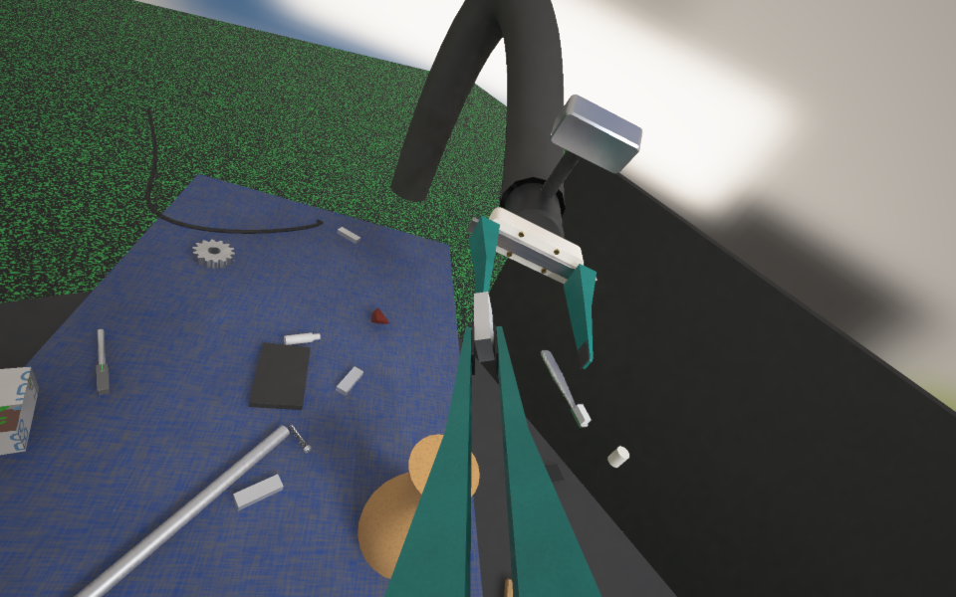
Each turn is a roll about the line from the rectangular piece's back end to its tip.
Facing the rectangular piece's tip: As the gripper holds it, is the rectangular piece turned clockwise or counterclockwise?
clockwise
